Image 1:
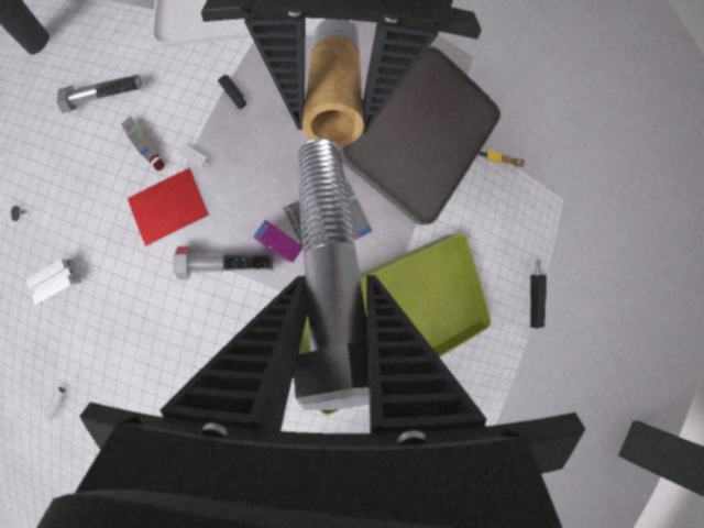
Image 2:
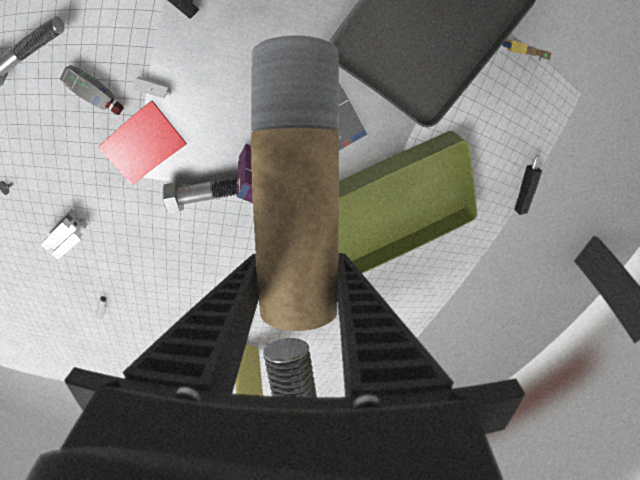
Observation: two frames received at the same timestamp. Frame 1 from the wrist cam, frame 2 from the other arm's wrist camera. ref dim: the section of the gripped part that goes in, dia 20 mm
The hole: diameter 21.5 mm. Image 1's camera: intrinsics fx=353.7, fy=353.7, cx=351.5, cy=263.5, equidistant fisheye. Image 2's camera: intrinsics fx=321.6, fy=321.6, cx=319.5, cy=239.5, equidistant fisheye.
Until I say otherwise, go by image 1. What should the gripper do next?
Tilt the gripped part's back end 6° left and 5° away from the camera, pivoting on its tip. Shift the gripped part 6 mm right and 1 mm toward the camera. Then slide it straight in.
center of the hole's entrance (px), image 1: (332, 126)
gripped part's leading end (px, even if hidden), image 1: (319, 153)
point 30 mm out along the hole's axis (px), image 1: (331, 173)
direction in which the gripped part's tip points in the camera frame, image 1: [-0.13, -0.87, 0.48]
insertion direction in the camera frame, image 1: [-0.01, -0.91, 0.42]
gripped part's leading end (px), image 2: (285, 348)
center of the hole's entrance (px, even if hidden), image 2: (298, 311)
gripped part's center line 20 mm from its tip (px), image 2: (292, 387)
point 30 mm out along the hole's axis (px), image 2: (300, 372)
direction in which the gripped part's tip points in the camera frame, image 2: [-0.11, -0.98, -0.18]
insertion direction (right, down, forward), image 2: [0.00, -0.97, -0.26]
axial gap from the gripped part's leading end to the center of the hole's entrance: 18 mm
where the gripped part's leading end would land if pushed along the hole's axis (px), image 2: (283, 310)
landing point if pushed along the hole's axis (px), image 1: (320, 127)
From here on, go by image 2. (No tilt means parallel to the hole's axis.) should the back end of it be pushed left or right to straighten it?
left
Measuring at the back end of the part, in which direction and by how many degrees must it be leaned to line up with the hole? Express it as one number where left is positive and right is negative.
+6°
